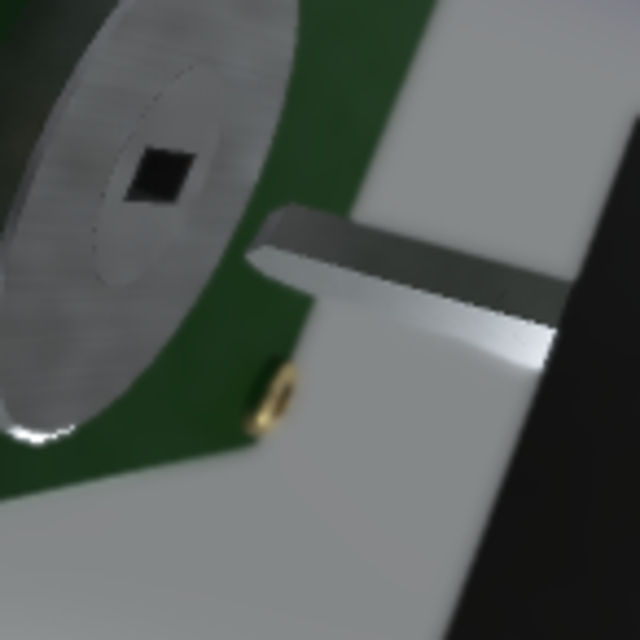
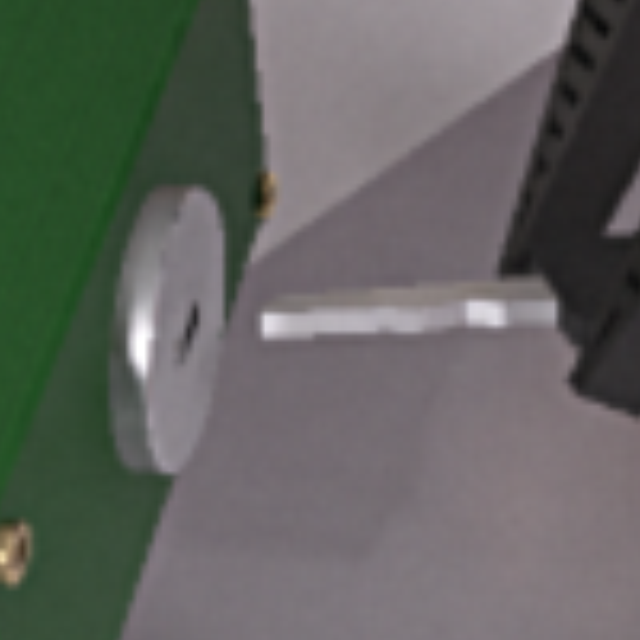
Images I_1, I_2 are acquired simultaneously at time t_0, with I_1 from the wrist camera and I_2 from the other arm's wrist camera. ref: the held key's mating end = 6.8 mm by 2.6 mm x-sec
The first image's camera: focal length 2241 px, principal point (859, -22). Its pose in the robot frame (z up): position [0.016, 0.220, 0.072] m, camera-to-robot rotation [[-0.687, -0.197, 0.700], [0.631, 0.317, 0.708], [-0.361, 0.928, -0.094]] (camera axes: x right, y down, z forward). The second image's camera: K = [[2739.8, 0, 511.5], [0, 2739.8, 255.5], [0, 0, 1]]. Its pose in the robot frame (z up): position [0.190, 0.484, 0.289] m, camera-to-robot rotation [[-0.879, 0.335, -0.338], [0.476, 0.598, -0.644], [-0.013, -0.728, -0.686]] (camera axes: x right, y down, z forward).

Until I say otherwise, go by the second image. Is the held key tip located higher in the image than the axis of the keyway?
yes

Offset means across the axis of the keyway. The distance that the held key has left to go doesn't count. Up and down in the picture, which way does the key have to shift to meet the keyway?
Down

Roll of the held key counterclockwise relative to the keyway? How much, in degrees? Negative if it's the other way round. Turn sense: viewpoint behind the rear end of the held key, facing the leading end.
-23

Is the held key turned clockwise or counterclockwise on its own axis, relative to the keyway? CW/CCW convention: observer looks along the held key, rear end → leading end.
clockwise
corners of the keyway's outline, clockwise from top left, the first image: (145, 146), (195, 153), (174, 204), (122, 200)

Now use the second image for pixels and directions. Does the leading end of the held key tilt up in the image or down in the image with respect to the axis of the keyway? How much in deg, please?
10° down

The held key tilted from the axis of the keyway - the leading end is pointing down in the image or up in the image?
down
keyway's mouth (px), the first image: (160, 176)
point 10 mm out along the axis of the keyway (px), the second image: (282, 340)
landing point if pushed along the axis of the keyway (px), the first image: (141, 193)
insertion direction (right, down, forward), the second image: [-0.99, -0.10, 0.13]
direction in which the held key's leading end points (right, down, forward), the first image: [-0.87, -0.16, 0.46]
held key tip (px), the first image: (266, 244)
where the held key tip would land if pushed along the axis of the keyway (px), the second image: (192, 313)
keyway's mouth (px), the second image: (190, 330)
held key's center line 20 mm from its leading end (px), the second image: (445, 307)
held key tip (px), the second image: (261, 320)
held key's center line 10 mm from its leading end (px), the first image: (413, 286)

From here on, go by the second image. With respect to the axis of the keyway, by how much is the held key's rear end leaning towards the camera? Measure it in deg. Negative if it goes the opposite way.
-21

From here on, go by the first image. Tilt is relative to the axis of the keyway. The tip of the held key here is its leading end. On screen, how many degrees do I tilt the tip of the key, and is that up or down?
5°, up

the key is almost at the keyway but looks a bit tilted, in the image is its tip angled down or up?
its tip is angled down.
